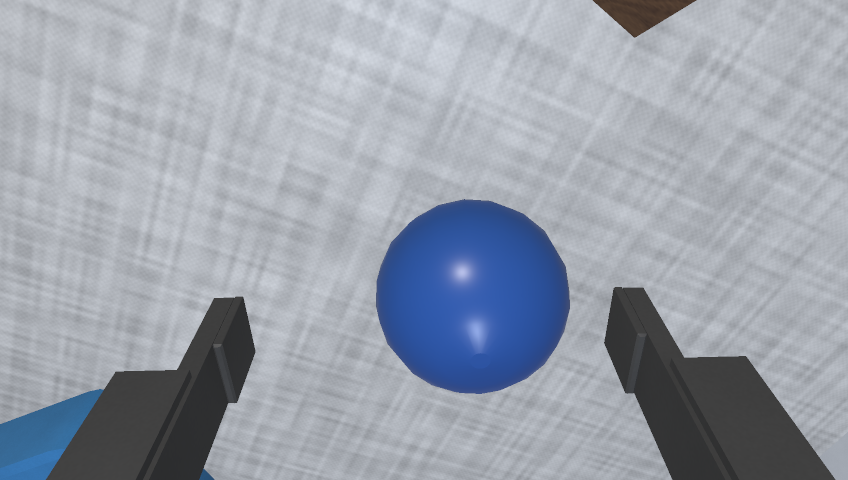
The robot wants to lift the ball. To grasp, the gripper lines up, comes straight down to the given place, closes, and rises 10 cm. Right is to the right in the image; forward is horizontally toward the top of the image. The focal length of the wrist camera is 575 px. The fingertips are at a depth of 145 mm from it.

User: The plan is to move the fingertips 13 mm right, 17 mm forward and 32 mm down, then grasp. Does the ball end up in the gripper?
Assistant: No.

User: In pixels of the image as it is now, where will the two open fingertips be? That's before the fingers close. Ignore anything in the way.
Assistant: (313, 206) and (630, 198)
